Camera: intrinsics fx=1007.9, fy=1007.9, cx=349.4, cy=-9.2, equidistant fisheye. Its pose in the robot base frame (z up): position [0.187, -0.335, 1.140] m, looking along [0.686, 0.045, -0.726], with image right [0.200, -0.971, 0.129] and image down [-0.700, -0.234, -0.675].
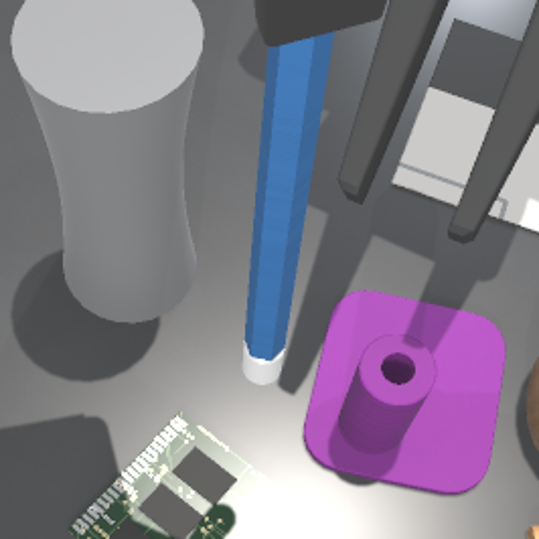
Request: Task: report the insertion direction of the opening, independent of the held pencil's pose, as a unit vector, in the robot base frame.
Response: [0.00, 0.00, -1.00]
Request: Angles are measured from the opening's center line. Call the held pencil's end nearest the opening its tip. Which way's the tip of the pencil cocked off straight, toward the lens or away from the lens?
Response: Toward
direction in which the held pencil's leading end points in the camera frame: [-0.12, 0.71, 0.70]
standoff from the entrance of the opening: 3.28 cm
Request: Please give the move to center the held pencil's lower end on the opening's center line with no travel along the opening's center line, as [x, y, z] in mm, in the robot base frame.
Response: [21.4, -30.6, 0.0]
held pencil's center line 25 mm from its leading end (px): (267, 315)
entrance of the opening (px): (398, 368)
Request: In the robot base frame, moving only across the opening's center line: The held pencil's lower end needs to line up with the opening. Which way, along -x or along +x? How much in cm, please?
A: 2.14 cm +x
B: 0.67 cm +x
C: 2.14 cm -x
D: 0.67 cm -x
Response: A
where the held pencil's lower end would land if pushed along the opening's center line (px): (254, 418)
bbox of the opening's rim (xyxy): [381, 352, 415, 384]
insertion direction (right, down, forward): [-0.13, 0.68, 0.73]
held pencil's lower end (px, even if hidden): (261, 369)
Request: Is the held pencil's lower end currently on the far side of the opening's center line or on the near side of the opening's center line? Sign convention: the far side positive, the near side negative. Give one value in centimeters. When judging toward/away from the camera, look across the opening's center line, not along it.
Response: -2.38
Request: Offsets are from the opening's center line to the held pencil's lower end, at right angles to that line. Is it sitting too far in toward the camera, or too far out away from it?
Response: Too far in toward the camera
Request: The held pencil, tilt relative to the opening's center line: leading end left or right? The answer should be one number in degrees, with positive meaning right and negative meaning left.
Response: +1
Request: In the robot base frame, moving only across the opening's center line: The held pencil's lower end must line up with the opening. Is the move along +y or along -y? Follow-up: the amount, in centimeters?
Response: 3.06 cm -y
